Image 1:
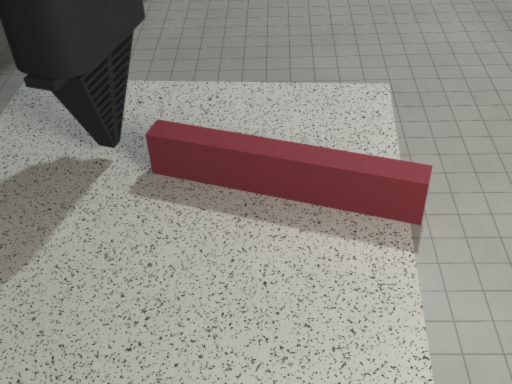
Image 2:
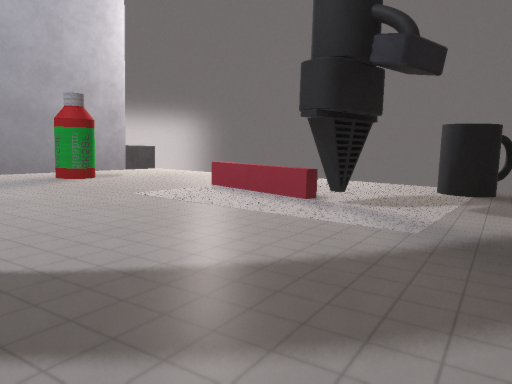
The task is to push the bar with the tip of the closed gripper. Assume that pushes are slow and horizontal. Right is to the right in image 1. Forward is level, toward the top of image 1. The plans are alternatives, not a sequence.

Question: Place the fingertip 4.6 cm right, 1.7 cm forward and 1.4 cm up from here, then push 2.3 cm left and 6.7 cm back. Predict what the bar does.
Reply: It slides, and turns counterclockwise by about 25° (seen from above).

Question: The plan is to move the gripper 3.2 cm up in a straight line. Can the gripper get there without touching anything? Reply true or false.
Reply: true

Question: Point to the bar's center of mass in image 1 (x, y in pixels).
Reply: [282, 169]

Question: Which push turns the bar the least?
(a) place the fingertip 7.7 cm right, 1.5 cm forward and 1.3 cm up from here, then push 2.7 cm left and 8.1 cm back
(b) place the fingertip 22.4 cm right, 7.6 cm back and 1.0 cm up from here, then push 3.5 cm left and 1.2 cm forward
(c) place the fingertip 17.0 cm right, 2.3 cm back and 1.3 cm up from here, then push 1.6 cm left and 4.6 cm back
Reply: (b)

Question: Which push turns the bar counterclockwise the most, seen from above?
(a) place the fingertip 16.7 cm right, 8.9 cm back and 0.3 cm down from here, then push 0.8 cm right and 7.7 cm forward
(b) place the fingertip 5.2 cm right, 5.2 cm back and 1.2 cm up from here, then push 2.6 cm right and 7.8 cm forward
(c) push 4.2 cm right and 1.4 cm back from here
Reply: (a)

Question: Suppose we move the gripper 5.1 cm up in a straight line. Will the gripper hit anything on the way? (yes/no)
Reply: no
